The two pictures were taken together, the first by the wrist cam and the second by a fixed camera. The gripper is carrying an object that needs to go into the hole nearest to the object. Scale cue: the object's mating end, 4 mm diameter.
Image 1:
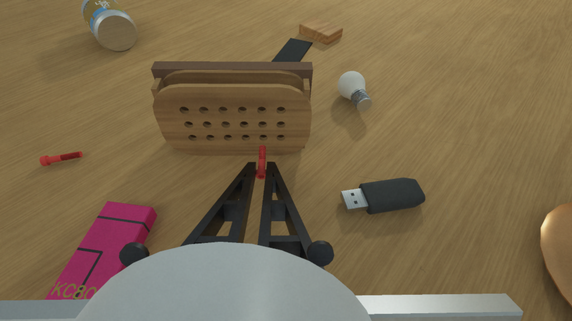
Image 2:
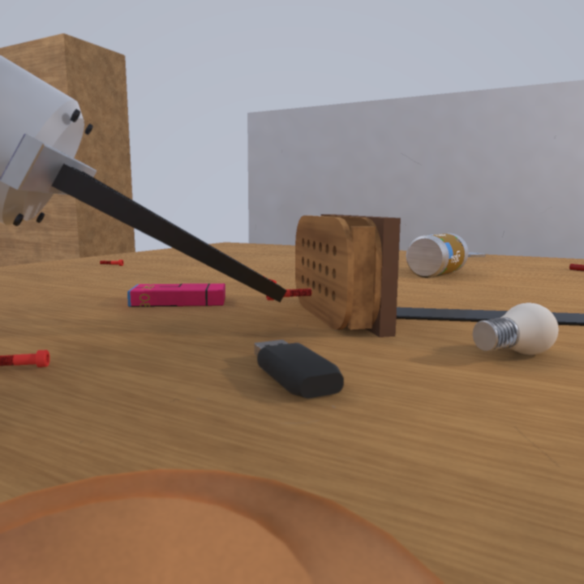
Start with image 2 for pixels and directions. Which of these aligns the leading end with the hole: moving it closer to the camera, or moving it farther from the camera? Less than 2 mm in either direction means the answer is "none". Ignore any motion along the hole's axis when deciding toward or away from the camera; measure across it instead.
none

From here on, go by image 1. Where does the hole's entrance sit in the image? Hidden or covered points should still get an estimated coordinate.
x=263, y=137

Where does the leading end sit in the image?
x=262, y=147

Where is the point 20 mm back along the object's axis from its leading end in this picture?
x=261, y=173

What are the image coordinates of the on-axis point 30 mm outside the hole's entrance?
x=261, y=177

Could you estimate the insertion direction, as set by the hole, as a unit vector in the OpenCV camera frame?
[-0.02, -0.75, 0.66]

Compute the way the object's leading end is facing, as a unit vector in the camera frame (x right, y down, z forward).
[-0.02, -0.75, 0.66]

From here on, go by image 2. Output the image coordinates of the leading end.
x=310, y=292

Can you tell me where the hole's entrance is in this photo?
x=326, y=292

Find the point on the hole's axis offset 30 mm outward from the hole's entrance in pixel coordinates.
x=266, y=294

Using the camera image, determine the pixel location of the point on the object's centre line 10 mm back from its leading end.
x=290, y=293

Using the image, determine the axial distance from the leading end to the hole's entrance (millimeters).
7.9 mm

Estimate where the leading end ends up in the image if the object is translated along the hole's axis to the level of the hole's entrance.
x=326, y=291

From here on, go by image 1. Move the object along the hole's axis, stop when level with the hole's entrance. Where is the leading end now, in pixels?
x=262, y=137

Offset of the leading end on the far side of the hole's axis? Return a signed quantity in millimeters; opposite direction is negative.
-0.2
